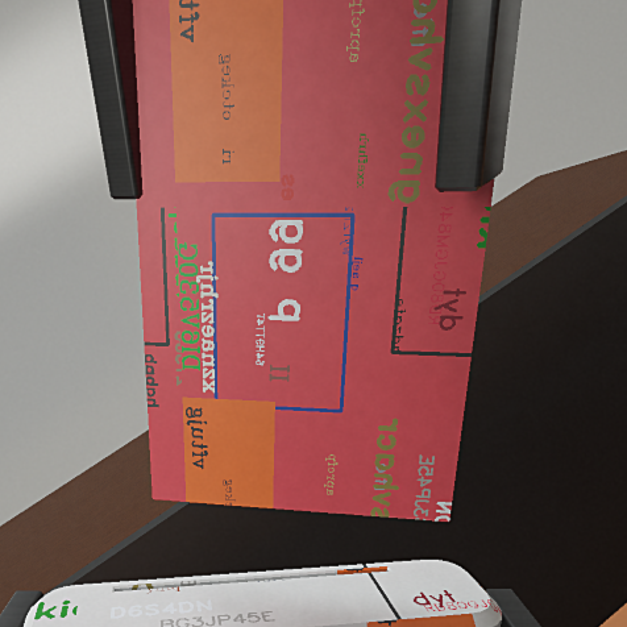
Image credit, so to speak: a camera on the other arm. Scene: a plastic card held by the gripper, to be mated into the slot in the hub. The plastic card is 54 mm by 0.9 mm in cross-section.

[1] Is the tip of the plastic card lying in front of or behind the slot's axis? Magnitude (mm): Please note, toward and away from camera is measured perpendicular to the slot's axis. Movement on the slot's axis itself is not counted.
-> 3 mm in front

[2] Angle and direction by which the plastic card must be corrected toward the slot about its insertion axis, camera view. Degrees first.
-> 19° counterclockwise

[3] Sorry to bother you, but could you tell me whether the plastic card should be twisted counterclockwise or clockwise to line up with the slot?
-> Counterclockwise

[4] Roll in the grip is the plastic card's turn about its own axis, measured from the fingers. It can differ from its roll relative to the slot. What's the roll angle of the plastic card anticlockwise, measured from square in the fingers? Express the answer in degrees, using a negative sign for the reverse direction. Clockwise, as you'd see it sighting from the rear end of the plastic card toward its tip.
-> 17

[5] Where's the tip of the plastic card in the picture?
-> (295, 509)

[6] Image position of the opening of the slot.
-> (255, 578)

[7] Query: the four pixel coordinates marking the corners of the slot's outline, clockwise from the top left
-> (120, 586), (382, 567), (384, 570), (119, 590)

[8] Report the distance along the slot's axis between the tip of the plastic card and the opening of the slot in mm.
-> 16 mm

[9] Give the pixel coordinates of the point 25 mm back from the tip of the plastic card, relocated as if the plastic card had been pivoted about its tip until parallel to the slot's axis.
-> (300, 374)

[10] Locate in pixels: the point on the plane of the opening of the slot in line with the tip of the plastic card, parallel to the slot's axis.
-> (292, 586)

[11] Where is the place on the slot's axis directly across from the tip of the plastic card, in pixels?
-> (256, 502)
